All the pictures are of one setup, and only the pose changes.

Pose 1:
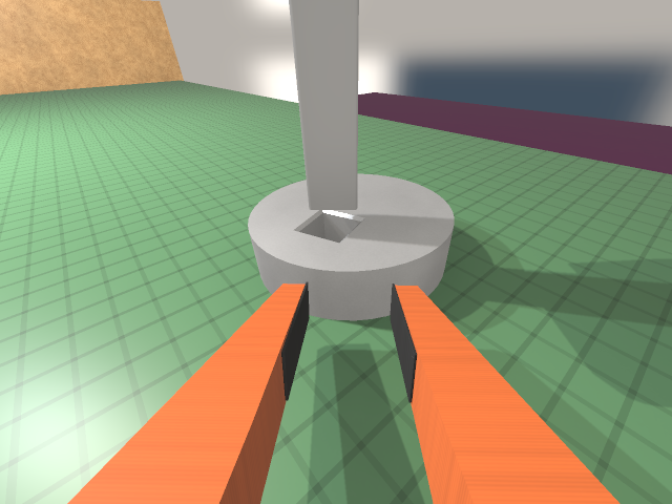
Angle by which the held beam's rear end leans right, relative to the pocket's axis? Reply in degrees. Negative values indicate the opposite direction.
1
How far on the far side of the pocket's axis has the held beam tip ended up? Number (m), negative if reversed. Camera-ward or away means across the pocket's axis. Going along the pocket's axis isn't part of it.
0.0003
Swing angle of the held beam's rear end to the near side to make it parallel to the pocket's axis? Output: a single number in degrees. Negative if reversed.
0
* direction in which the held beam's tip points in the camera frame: [0.01, 0.81, 0.59]

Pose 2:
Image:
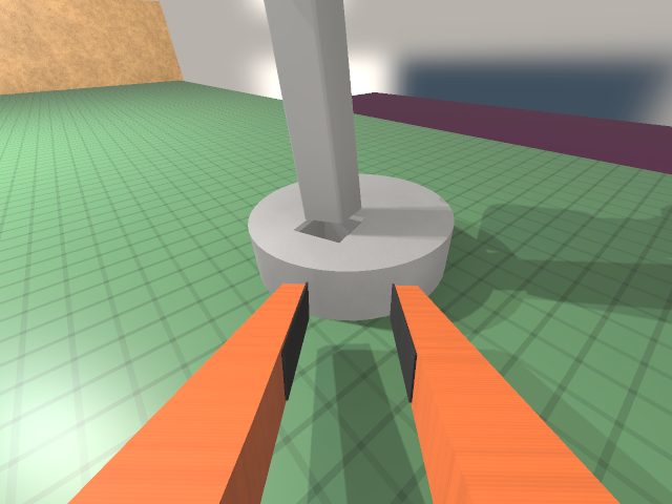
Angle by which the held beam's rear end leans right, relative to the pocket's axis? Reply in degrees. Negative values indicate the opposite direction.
-4
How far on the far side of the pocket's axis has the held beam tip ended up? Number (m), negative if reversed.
0.0035
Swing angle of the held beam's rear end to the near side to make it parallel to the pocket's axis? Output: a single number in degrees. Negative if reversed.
7
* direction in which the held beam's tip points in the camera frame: [0.11, 0.87, 0.49]

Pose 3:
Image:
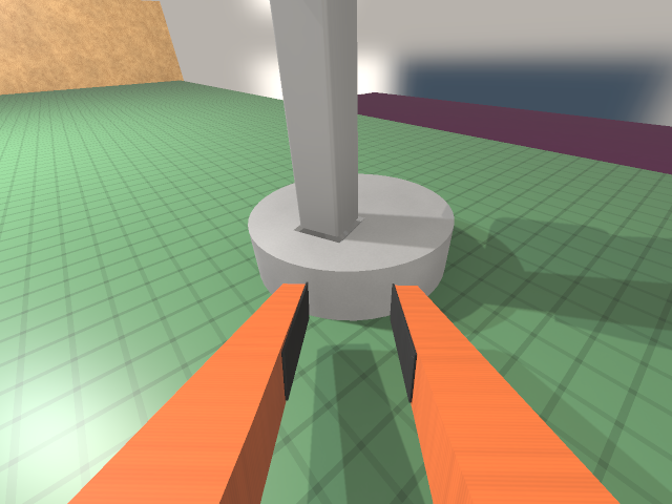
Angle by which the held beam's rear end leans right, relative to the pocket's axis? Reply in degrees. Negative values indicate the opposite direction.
0
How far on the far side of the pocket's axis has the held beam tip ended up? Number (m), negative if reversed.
0.0000
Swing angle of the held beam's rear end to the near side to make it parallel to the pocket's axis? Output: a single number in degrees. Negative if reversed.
0
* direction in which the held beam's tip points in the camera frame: [0.02, 0.81, 0.59]

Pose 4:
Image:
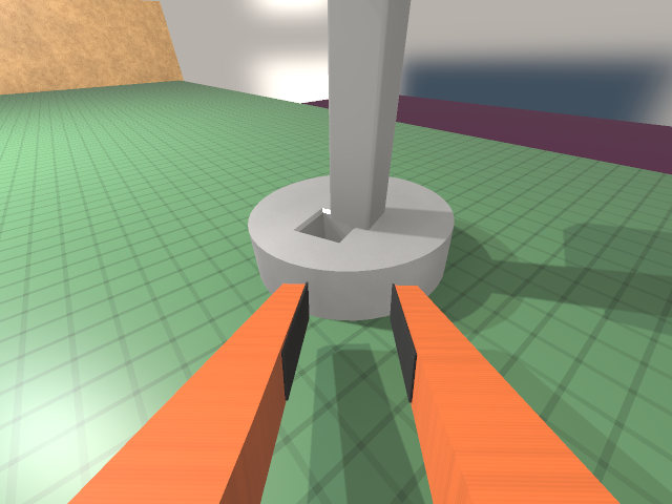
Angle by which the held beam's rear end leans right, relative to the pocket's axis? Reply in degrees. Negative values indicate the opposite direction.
3
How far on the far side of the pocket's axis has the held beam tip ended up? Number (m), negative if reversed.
0.0060
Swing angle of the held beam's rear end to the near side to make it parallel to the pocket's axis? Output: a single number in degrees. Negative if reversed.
-4
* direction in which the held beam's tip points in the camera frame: [-0.03, 0.77, 0.64]
